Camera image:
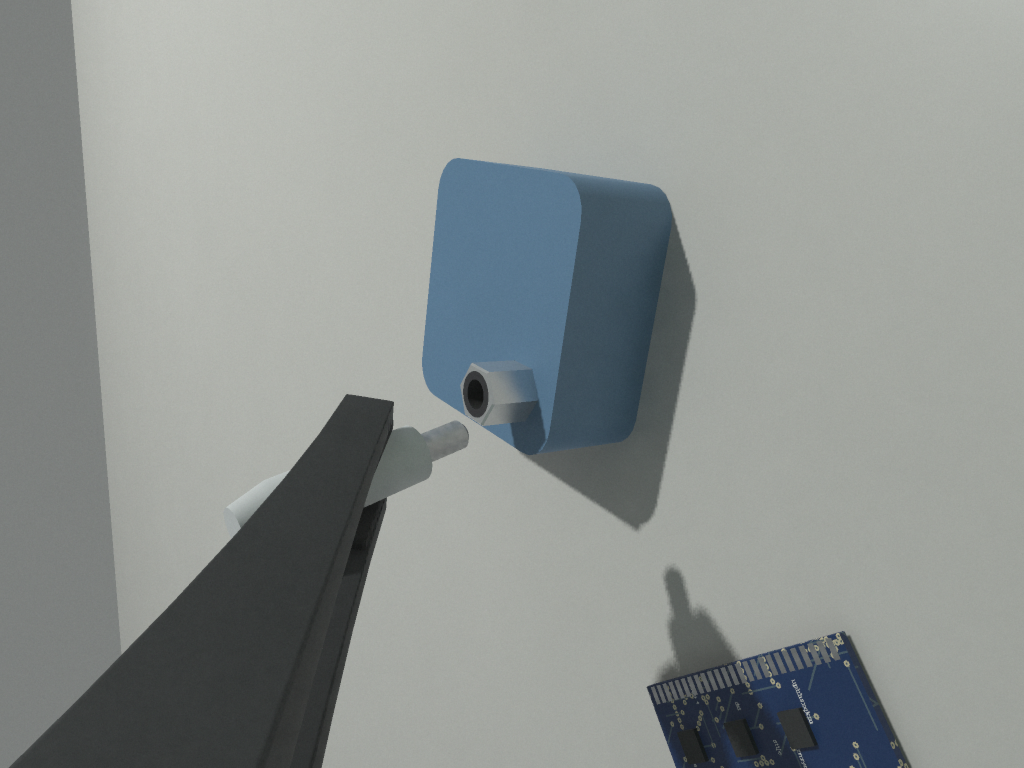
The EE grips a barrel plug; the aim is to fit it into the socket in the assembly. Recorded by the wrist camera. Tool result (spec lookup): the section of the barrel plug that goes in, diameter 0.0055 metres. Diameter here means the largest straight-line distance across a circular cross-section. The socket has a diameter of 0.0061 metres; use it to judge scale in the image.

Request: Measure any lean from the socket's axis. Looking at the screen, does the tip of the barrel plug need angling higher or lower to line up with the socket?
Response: Lower
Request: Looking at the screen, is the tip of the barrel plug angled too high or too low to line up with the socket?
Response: Too high
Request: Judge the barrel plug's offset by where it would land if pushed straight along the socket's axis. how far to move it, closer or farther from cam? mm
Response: farther, 8.4 mm
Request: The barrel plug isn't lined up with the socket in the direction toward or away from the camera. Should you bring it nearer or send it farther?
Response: Farther
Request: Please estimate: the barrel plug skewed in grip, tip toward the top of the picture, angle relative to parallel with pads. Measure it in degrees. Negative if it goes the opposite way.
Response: 3
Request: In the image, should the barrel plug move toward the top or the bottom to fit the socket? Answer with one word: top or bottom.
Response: top
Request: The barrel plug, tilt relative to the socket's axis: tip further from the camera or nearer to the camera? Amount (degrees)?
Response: 4° further
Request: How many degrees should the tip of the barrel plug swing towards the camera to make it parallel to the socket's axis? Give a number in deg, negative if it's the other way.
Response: 4
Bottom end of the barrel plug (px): (462, 432)
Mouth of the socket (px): (475, 394)
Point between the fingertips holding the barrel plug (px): (368, 449)
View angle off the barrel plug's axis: 57°
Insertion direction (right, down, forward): [0.82, -0.06, 0.57]
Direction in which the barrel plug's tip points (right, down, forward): [0.74, -0.28, 0.62]
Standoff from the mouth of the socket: 9.0 mm
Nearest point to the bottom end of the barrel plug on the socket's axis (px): (436, 397)
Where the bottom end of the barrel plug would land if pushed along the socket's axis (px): (502, 428)
